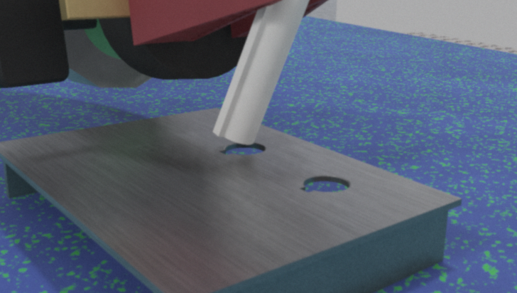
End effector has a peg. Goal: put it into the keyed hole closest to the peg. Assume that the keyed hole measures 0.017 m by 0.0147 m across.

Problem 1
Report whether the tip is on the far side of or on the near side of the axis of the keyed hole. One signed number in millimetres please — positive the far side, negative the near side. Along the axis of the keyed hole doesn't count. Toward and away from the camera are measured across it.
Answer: -0.8

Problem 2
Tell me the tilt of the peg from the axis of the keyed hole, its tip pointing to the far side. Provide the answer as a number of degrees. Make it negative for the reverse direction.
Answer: 2.3

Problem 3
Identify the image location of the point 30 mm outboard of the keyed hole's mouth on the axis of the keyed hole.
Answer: (245, 67)

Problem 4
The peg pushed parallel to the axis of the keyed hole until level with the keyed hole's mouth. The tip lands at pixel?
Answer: (235, 148)

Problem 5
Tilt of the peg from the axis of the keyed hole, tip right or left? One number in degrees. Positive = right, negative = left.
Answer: -19.7

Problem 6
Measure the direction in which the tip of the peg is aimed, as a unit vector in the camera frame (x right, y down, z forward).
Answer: [-0.37, 0.89, 0.26]

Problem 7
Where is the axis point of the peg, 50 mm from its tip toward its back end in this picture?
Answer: (285, 5)

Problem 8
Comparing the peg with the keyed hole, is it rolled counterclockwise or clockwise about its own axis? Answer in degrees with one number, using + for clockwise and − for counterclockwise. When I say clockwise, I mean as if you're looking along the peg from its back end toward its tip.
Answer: -2.7

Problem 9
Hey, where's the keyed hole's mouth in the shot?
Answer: (245, 148)

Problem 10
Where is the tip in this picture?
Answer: (235, 135)

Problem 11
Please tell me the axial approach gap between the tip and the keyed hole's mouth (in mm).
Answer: 5.0 mm
